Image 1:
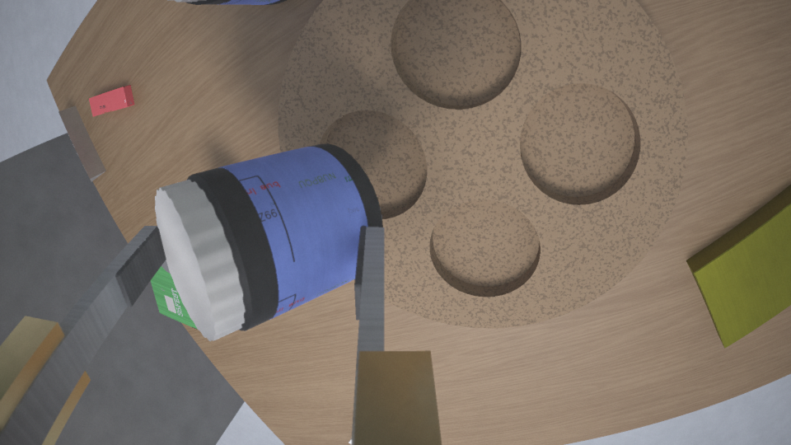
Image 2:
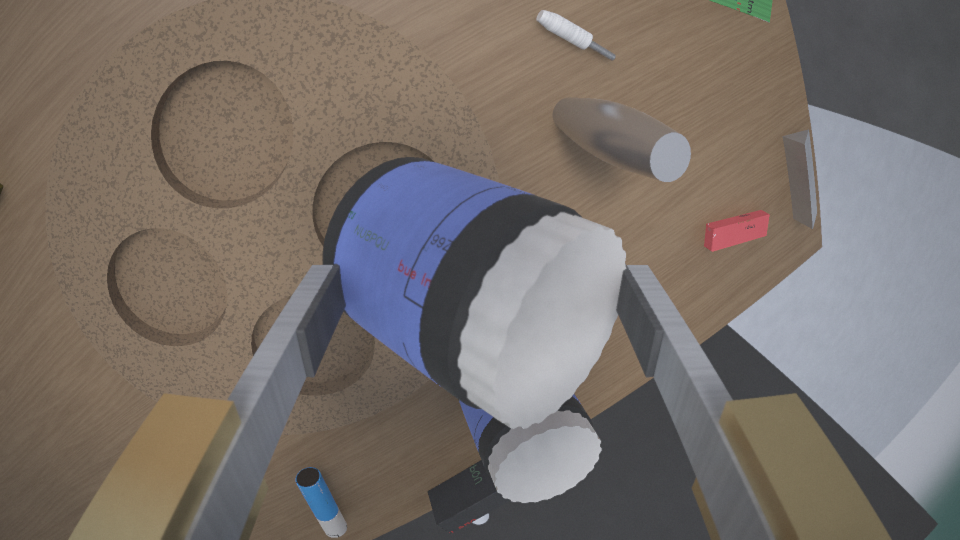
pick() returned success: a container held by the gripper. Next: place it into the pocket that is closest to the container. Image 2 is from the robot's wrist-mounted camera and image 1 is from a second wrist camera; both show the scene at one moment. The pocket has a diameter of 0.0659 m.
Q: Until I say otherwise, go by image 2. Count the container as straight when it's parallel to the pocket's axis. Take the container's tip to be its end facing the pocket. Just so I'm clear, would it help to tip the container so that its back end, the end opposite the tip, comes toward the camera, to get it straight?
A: Yes
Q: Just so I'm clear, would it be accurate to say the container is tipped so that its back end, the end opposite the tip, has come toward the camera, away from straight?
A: No
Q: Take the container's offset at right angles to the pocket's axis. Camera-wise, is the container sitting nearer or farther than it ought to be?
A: nearer
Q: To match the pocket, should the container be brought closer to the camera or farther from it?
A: Farther
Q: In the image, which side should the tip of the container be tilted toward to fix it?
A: Right
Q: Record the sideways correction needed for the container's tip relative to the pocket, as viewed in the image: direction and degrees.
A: Right, 29°
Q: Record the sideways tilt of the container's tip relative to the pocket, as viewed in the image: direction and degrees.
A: Left, 29°
